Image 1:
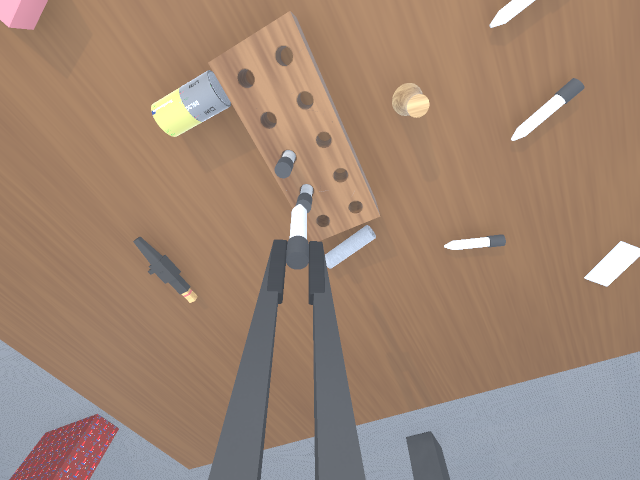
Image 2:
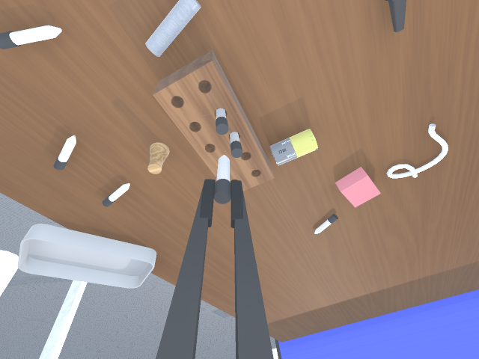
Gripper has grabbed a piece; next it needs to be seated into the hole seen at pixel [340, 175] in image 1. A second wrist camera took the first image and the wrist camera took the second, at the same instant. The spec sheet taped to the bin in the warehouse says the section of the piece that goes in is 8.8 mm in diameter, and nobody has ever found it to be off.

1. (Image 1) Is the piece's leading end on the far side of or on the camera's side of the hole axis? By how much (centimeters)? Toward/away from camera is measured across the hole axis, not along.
far side, 0.3 cm
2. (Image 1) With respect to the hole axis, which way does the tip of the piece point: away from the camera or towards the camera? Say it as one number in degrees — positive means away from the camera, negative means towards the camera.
-5
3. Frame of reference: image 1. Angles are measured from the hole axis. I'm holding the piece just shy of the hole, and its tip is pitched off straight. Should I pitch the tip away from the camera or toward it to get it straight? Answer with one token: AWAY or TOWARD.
AWAY
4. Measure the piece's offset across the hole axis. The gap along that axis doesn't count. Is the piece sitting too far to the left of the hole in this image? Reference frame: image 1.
Yes
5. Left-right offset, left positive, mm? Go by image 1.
25 mm
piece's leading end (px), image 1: (299,205)
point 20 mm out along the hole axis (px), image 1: (341,185)
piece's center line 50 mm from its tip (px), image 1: (297,259)
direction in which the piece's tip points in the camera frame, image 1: [-0.03, -0.59, 0.81]
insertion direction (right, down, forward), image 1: [0.04, -0.50, 0.86]
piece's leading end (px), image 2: (224,155)
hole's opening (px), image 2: (195,127)
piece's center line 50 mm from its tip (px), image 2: (222,196)
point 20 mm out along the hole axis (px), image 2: (194,138)
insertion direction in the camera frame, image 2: [-0.10, -0.66, 0.75]
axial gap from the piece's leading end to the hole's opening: 5.1 cm
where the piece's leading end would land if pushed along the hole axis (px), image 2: (221,124)
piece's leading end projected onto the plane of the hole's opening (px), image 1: (306,177)
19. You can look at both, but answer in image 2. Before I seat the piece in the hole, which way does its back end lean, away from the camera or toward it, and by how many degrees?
Toward the camera, by 5 degrees.
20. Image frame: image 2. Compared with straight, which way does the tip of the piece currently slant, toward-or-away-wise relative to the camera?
Away from the camera
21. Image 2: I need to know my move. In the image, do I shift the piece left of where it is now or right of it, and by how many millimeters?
Left of it, 25 mm
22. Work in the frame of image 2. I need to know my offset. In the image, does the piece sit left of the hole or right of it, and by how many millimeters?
Right of it, 25 mm
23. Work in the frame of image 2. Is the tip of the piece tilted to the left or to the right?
The tip is tilted to the right.
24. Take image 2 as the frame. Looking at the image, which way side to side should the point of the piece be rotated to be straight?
Left
